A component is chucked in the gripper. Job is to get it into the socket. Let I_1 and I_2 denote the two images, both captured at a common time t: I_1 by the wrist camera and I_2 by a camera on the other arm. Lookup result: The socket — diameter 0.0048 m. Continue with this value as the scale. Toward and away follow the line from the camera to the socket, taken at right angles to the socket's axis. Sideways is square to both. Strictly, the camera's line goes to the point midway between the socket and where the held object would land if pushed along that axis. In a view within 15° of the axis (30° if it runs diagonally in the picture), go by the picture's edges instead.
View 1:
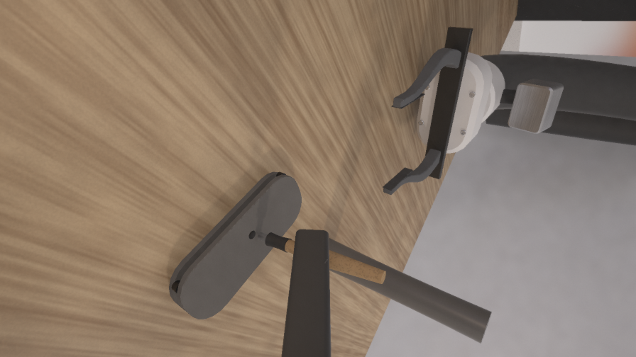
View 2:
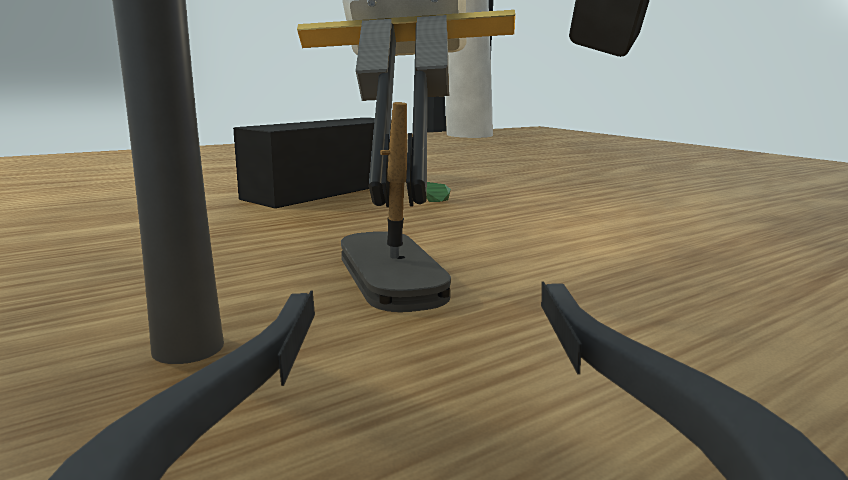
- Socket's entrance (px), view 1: [252, 234]
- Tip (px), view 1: [260, 235]
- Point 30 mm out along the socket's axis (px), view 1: [296, 257]
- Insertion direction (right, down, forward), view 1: [-0.79, -0.27, 0.55]
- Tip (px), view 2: [394, 256]
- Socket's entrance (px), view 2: [400, 257]
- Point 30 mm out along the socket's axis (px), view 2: [400, 193]
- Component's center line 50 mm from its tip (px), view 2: [398, 148]
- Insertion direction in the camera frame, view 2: [-0.01, 0.96, 0.28]
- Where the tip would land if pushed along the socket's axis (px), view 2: [394, 259]
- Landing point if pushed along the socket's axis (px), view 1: [258, 234]

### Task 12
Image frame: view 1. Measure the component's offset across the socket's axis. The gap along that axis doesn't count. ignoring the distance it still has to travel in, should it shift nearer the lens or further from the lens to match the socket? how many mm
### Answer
nearer the lens, 4.3 mm

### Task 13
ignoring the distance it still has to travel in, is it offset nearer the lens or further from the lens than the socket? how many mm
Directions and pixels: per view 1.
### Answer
further from the lens, 4.3 mm

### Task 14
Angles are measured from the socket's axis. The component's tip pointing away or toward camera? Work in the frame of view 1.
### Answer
toward

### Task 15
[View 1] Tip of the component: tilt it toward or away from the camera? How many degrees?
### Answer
Away, 2°

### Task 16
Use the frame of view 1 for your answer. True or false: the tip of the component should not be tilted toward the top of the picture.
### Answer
False

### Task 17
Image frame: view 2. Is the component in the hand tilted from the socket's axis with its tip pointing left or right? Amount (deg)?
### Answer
Left, 2°

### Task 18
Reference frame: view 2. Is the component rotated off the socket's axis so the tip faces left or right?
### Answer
Left

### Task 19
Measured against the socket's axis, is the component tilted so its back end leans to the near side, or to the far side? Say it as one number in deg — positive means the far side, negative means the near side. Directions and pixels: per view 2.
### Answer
-6

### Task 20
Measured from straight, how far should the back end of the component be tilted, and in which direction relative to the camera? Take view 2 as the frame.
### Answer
6°, away from the camera
